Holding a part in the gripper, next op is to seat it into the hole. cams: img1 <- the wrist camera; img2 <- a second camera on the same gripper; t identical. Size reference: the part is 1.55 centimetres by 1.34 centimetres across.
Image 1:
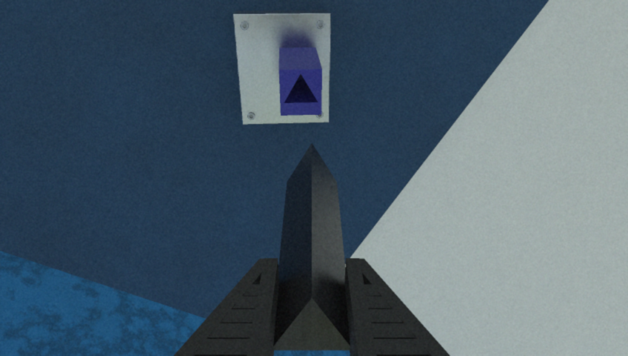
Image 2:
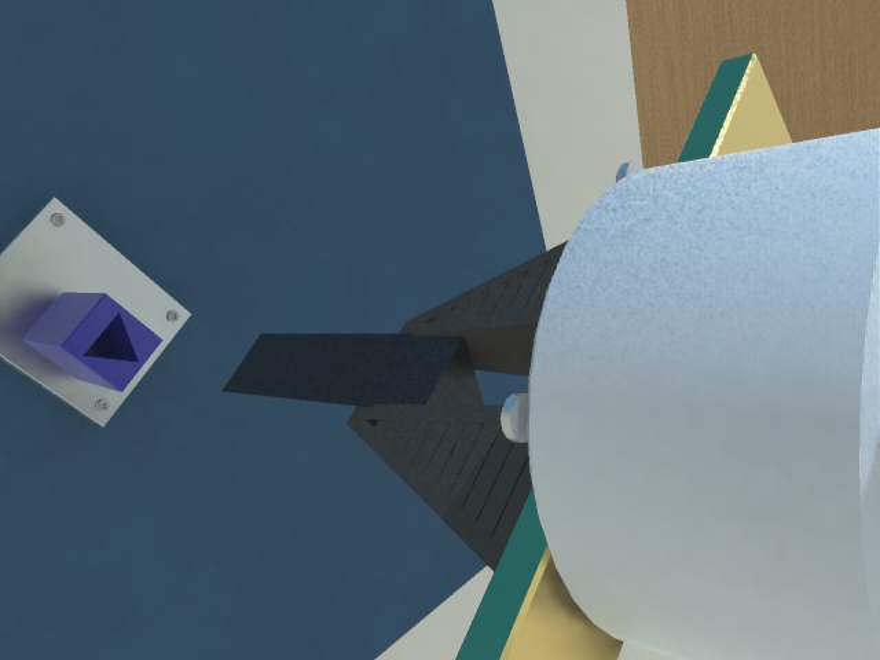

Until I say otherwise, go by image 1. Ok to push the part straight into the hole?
Not yet. Swing the part's rear end 4 deg right, pivoting on its tip. Shift the part 0.5 mm left and 3.5 mm away from the camera. Then slide it straight in.
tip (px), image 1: (311, 169)
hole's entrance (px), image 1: (300, 93)
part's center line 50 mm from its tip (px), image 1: (311, 288)
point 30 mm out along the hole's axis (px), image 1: (303, 117)
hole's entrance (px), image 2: (114, 343)
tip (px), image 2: (255, 374)
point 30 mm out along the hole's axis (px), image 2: (154, 349)
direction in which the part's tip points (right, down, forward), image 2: [-0.69, 0.00, 0.72]
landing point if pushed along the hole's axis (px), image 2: (123, 351)
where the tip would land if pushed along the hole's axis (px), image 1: (301, 85)

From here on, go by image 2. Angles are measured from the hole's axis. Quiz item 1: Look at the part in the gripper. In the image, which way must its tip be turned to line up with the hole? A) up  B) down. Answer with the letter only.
A

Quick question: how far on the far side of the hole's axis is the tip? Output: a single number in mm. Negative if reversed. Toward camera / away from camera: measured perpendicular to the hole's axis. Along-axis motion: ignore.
3.0
